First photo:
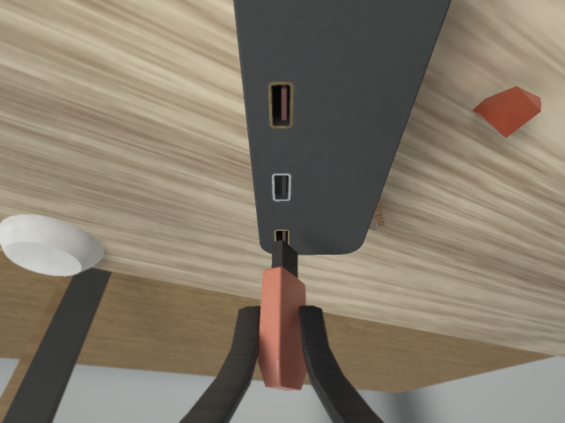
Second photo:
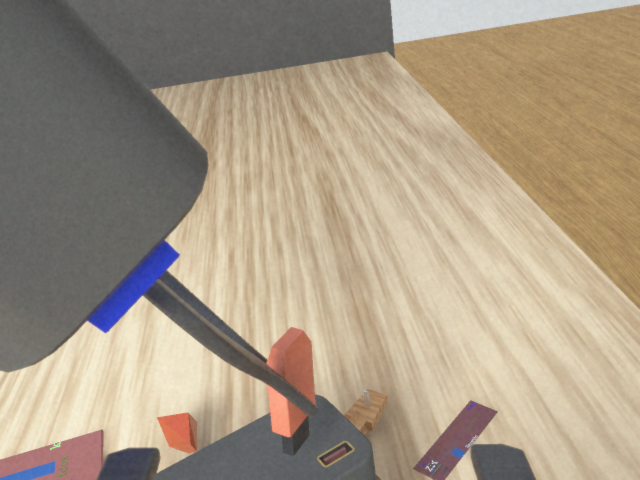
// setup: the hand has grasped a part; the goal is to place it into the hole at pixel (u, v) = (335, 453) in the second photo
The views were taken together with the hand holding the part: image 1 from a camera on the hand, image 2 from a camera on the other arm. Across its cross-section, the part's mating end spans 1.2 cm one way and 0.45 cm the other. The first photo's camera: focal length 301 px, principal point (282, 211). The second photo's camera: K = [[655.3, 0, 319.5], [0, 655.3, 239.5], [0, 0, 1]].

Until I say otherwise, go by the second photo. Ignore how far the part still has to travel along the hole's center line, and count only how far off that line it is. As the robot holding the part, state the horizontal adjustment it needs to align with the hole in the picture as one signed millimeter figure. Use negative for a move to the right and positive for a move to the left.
-13.6 mm

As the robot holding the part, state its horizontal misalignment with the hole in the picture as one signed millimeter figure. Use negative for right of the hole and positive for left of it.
+13.6 mm

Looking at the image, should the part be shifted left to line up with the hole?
No

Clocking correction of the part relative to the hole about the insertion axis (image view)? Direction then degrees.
CW 29 deg

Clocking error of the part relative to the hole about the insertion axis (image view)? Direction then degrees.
CCW 29 deg

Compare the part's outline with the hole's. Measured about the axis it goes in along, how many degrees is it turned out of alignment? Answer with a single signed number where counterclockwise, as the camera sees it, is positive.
+29 degrees

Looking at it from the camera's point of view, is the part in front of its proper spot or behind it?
front

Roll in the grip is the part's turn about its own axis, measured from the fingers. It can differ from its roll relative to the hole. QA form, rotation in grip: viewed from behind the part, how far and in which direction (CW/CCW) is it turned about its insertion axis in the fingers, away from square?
29° CCW

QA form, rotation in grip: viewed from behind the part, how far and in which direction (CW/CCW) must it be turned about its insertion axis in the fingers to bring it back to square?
29° CW

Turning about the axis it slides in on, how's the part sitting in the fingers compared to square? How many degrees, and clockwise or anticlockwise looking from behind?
29 degrees anticlockwise

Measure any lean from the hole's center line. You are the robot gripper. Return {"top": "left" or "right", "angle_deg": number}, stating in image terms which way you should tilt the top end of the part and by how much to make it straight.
{"top": "left", "angle_deg": 5}
